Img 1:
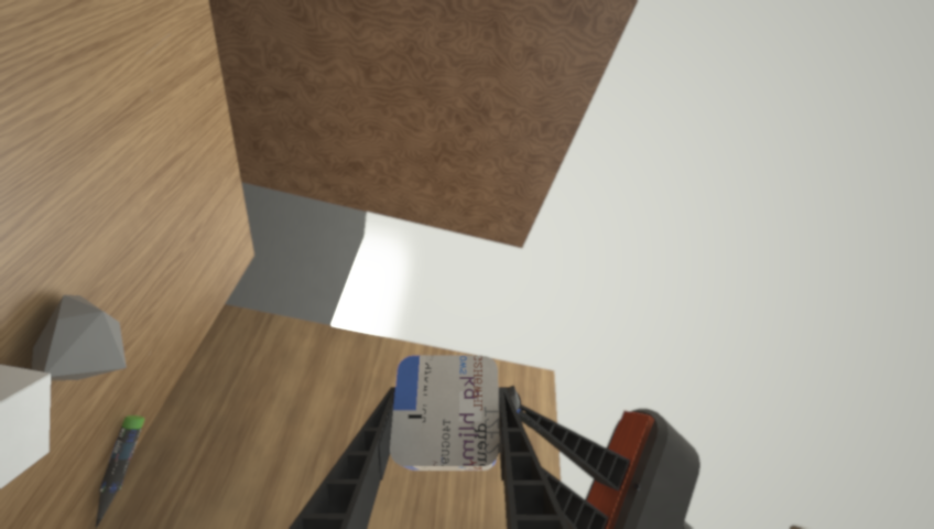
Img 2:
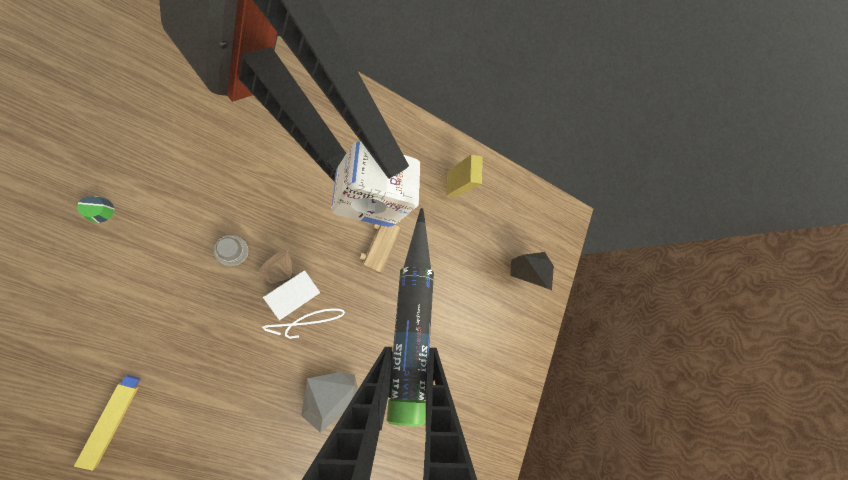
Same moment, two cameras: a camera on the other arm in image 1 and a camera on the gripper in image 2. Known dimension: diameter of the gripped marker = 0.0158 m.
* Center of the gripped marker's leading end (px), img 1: (513, 387)
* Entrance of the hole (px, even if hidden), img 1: (455, 428)
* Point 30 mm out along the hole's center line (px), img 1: (458, 437)
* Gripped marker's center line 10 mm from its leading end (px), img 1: (510, 392)
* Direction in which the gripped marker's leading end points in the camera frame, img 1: [0.03, -0.50, -0.87]
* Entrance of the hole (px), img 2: (368, 206)
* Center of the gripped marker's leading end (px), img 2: (421, 208)
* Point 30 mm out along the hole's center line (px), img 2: (363, 259)
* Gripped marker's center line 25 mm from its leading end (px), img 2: (418, 257)
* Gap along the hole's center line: 7.0 mm
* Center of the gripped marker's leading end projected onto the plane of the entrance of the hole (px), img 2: (422, 196)
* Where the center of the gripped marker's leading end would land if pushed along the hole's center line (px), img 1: (514, 383)
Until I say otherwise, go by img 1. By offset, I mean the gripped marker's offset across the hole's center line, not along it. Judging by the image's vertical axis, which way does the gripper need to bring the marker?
Down
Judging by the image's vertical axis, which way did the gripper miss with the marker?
Up
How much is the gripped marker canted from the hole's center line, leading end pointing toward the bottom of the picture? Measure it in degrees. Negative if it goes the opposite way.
-0.9
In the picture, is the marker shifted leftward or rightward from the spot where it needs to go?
It's shifted rightward.
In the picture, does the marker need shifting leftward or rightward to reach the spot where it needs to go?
It needs shifting leftward.
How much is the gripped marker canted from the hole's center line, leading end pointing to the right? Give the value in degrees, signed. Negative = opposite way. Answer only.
2.6
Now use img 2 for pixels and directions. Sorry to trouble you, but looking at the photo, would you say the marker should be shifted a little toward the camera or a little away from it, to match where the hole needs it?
away
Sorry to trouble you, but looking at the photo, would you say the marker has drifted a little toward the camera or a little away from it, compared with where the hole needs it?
toward
